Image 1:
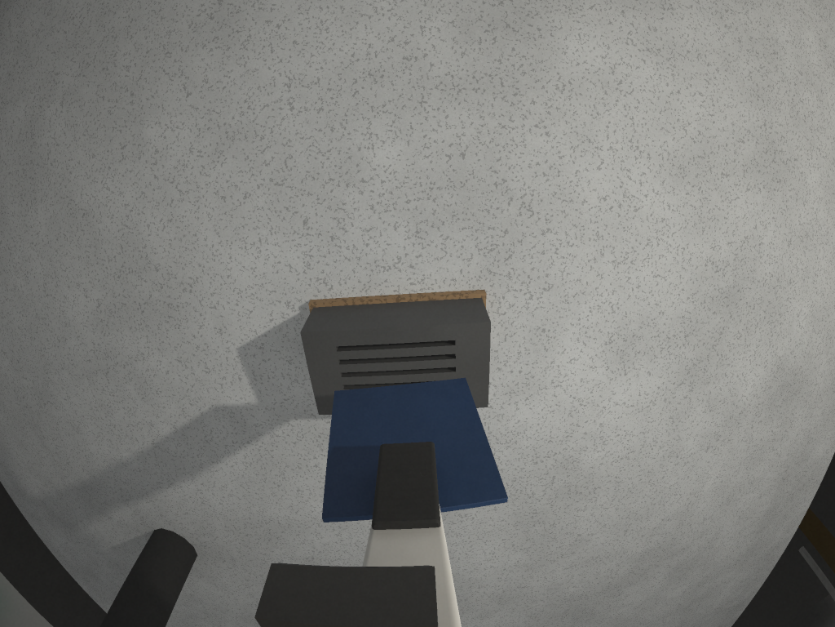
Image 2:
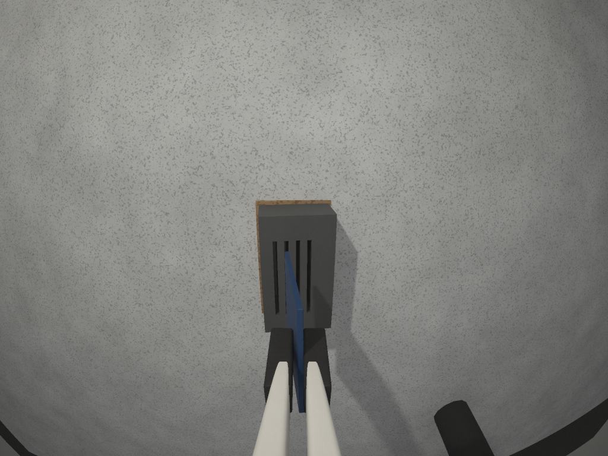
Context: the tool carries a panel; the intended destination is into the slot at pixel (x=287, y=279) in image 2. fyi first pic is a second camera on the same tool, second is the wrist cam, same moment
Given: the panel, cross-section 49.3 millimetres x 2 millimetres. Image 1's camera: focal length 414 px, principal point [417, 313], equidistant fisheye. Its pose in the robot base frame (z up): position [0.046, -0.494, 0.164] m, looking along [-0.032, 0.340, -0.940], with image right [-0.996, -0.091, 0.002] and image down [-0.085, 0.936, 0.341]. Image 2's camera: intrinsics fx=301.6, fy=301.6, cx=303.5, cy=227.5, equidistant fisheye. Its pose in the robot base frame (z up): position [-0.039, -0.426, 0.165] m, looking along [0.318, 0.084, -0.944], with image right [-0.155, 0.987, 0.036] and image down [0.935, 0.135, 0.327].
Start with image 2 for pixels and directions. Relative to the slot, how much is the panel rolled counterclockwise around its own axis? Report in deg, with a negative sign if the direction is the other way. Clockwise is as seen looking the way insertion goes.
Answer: 0
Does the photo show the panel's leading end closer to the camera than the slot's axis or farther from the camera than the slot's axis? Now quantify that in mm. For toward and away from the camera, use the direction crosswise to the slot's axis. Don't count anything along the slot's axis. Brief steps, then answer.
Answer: Image 2: leading end at [287, 295], slot at [287, 279]
Image 1: leading end at [400, 386], slot at [396, 359]
Let g be the gap along the axis, d the offset away from image 2's camera, and s the offset to the right in image 2
s ≈ -1.0 mm
In image 2 it looks 8.4 mm out along the axis: 0.49 g + 0.87 d = 8.4
In image 1 it looks 2.2 mm across the axis (right is positive): -0.97 d + 0.25 s = 2.2
Solving: g = 21.6 mm, d = -2.5 mm
Answer: Closer, 2.5 mm
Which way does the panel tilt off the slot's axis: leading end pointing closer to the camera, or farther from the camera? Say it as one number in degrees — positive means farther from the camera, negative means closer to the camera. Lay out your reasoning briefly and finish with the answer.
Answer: If it were straight, the panel would be seen about 32° from end-on
It's seen about 27° from end-on
Its back end leans 32 - 27 = 5° closer to the camera, so its leading end points farther from the camera
Answer: +5
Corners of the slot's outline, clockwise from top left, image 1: [338, 359], [455, 353], [455, 358], [338, 364]
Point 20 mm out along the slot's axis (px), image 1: [394, 387]
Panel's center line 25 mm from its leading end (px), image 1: [405, 430]
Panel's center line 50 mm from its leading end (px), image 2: [298, 353]
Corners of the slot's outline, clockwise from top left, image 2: [284, 241], [288, 240], [289, 313], [285, 314]
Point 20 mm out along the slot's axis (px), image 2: [289, 297]
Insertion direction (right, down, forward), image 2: [-0.13, -0.33, 0.94]
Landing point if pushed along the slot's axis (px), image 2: [284, 276]
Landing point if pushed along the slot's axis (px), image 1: [401, 356]
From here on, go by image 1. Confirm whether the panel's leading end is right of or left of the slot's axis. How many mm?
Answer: Right, 2.2 mm
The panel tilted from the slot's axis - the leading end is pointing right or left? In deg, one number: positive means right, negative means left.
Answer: -5
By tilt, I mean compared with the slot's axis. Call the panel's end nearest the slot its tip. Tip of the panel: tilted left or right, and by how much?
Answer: Left by 5°
